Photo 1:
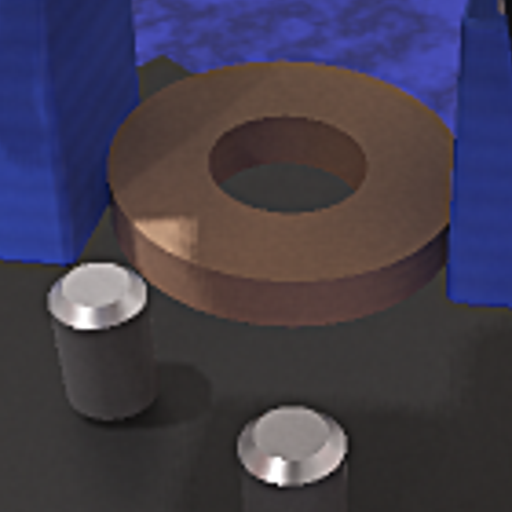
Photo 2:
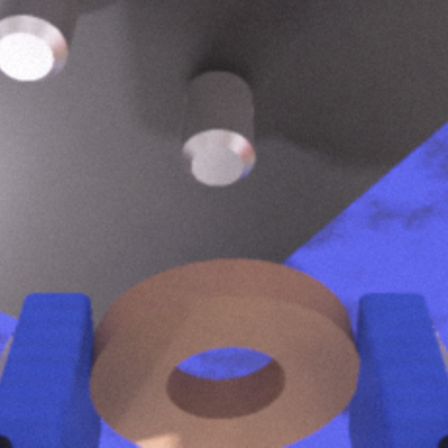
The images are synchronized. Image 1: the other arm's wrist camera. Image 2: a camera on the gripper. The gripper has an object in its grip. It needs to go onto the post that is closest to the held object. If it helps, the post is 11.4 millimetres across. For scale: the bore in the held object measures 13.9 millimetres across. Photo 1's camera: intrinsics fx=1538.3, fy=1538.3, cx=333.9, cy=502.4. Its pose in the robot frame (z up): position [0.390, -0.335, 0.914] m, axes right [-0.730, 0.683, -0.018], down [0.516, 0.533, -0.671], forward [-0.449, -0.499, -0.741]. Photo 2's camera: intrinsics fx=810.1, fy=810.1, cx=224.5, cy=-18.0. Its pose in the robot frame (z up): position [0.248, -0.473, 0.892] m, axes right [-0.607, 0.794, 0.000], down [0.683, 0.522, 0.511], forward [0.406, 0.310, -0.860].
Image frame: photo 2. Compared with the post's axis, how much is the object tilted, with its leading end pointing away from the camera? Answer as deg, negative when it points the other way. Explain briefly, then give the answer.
If it were straight, the object would be seen about 55° from end-on
It's seen about 56° from end-on
Its rear end leans 56 - 55 = 1° away from the camera, so its leading end points towards the camera
So: -1
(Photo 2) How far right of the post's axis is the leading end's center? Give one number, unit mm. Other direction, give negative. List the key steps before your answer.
Leading end at (223, 344), post at (217, 166)
Gap along the axis ≈ 29.4 mm
Pushed straight on, it lands at (223, 171)
Its miss has a component of 6.1 px right
Scale that way ≈ 6.6 px/mm
Offset = 6.1 / 6.6 = 0.9 mm
So: +0.9
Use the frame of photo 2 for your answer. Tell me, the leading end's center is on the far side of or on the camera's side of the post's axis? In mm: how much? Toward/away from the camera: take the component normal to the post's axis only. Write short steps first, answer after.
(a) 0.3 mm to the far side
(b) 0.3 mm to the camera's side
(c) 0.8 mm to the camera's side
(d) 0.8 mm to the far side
Photo 2: leading end at (223, 344), post at (217, 166)
Photo 1: leading end at (286, 210), post at (291, 433)
Let g be the gap along the axis, d the offset away from photo 2's camera, and s the offset to the right in photo 2
s ≈ 0.9 mm
In photo 2 it looks 20.9 mm out along the axis: 0.69 g + 0.73 d = 20.9
In photo 1 it looks 19.9 mm out along the axis: 0.7 g - 0.69 d - 0.16 s = 19.9
Solving: g = 29.4 mm, d = 0.8 mm
So: d
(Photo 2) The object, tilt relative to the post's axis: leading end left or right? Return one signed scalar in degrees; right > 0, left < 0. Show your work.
Leading end at (223, 344)
10 mm back along its center line: (229, 426)
If it were straight, that would be at (223, 425)
The difference has a component of 6.0 px right
At about 9.09 px/mm, that's 6.0 / 9.09 = 0.7 mm
Its rear end leans asin(0.7 / 10) = 4° that way, so its leading end points left
So: -4
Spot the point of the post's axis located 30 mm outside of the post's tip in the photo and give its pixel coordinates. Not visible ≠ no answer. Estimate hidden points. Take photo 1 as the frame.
(278, 197)
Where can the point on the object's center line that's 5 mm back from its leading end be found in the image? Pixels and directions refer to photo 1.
(287, 164)
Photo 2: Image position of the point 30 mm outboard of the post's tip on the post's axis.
(215, 343)
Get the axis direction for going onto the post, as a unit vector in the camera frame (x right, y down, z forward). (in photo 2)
[0.00, -0.51, 0.86]
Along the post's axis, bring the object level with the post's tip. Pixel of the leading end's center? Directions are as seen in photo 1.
(298, 440)
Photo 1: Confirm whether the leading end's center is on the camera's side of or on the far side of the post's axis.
camera's side
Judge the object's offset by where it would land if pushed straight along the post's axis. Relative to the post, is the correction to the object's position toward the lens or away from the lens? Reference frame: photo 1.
Away from the lens
